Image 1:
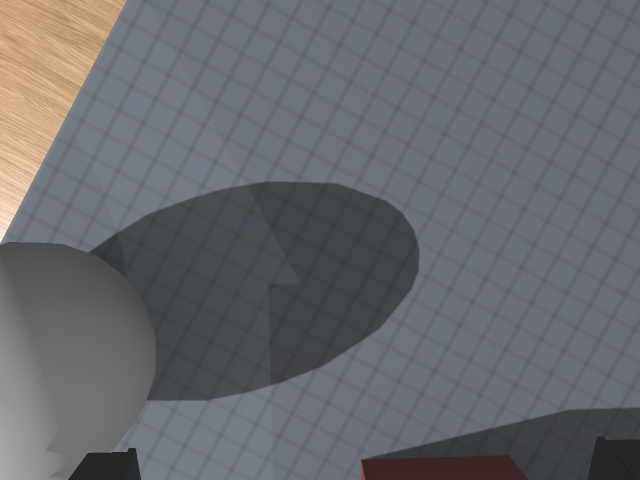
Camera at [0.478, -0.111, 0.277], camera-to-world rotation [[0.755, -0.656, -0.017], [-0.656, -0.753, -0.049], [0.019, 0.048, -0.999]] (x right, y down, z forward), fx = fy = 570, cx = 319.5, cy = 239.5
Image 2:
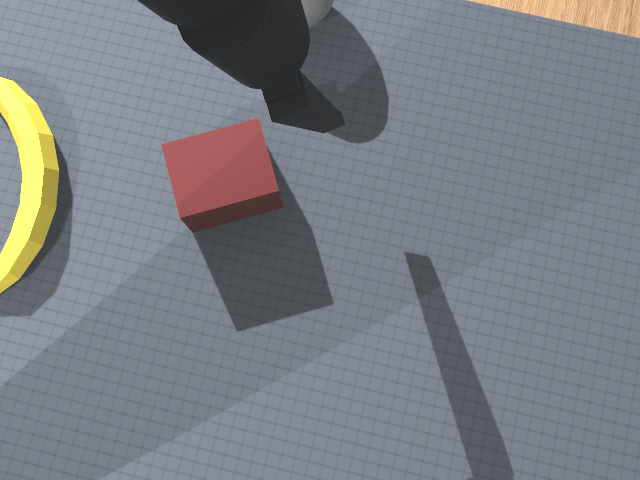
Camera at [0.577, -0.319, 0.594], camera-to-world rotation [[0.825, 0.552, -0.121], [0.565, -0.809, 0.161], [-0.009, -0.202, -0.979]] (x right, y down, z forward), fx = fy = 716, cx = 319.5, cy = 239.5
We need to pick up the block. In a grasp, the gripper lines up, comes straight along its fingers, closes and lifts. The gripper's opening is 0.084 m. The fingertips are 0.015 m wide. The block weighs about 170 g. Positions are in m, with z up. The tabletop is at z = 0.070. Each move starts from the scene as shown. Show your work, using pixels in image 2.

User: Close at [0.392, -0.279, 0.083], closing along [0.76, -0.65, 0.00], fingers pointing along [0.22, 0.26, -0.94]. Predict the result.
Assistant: Open fingertips: [138, 145] and [162, 251]
Their height above the table: 0.013 m
Way in: clear.
Between the pads: nothing. They close 0.016 m to the side of it.
Answer: The fingers miss it, and close on air.

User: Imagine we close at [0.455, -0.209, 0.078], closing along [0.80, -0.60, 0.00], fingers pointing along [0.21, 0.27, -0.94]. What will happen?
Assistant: Open fingertips: [257, 120] and [292, 222]
Their height above the table: 0.008 m
Way in: clear.
The fingers overlap it by 0.045 m from their tips.
Width at the pads: 0.055 m
Once gripped, the pads press on it head-on.
Weight: about 170 g
Center of mass: [224, 177]
The pads can hold that.
Answer: It's held firmly, and lifts cleanly.

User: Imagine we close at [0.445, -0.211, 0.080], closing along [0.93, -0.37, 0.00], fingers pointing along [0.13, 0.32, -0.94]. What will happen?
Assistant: Open fingertips: [233, 120] and [294, 209]
Their height above the table: 0.010 m
Way in: clear.
The fingers overlap it by 0.043 m from their tips.
Width at the pads: 0.061 m
Once gripped, the pads press on it about 10° from head-on.
Weight: about 170 g
Center of mass: [224, 177]
The pads can hold that.
Answer: It's held firmly, and lifts cleanly.

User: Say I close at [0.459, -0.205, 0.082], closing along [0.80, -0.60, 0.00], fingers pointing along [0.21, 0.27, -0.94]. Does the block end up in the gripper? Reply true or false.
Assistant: Open fingertips: [264, 117] and [299, 219]
Their height above the table: 0.012 m
Way in: clear.
The fingers overlap it by 0.041 m from their tips.
Width at the pads: 0.054 m
Once gripped, the pads press on it head-on.
Weight: about 170 g
Center of mass: [224, 177]
The pads can hold that.
Answer: true

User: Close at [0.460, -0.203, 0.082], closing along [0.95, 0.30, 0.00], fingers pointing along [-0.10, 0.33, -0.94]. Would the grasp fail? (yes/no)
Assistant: Open fingertips: [231, 149] and [339, 181]
Their height above the table: 0.012 m
Way in: a finger hits the block at [215, 159].
Answer: yes
